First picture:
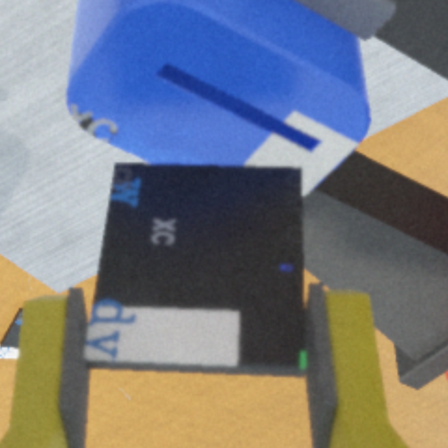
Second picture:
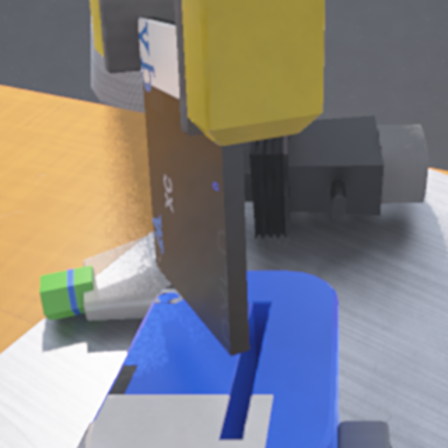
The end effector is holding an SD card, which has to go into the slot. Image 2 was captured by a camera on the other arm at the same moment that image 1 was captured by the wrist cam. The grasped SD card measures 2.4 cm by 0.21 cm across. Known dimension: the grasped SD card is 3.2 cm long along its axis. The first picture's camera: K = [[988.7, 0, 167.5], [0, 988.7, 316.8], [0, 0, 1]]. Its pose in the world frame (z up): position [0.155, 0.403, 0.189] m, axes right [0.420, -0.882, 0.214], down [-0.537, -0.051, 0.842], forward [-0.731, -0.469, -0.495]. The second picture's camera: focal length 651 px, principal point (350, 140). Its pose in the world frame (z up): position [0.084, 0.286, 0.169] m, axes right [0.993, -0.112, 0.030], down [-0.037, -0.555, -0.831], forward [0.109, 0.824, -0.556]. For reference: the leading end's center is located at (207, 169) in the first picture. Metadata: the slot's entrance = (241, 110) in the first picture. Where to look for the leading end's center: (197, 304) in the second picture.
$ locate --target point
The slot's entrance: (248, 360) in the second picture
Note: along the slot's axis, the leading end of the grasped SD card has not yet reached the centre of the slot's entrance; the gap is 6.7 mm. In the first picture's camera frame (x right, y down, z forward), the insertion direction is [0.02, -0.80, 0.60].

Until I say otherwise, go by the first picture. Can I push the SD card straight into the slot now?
No. Swing the SD card's rear end 3 deg right and 3 deg away from the camera, pivoting on its leading end. Twist it 33 deg clockwise, as seen from its rear end. Move the SD card 4.5 mm right and 4.0 mm towards the camera. Then push it straight in.
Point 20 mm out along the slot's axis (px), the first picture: (245, 224)
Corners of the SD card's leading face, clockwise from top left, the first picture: (114, 161), (302, 165), (300, 178), (116, 173)
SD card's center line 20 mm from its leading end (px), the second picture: (188, 137)
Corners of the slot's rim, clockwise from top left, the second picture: (252, 301), (270, 301), (242, 438), (218, 438)
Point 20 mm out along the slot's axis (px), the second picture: (239, 204)
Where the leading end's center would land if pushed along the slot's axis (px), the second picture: (201, 352)
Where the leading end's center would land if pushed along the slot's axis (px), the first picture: (207, 134)

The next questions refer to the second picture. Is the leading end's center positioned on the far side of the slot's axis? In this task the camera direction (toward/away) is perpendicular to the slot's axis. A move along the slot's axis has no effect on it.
Yes

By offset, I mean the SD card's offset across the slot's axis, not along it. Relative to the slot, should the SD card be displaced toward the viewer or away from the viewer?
Toward the viewer
